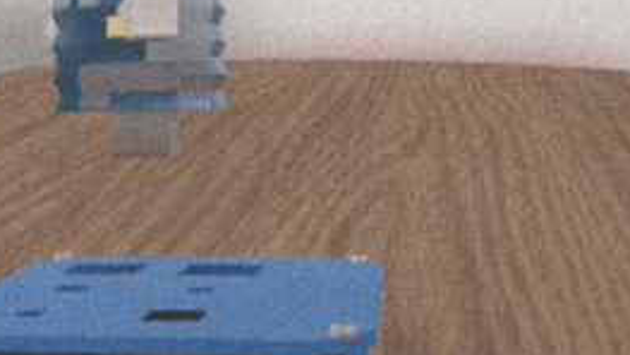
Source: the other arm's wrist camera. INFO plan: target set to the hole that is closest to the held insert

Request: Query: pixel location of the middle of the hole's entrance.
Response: [174, 315]
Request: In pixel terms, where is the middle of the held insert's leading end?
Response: [145, 155]
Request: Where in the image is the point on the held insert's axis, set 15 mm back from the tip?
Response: [142, 69]
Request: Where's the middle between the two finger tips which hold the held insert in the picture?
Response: [132, 43]
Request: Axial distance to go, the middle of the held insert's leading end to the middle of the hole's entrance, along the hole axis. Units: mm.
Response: 28.4 mm
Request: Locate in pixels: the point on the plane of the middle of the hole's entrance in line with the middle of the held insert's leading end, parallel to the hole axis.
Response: [150, 314]
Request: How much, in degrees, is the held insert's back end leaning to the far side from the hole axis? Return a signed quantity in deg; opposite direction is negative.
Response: -1
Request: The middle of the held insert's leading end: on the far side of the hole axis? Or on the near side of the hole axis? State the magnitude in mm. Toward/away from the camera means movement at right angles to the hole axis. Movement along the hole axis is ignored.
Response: Hard to tell from this view: probably between 3.0 mm to the near side and 7.0 mm to the far side. A closer look or another angle would help.
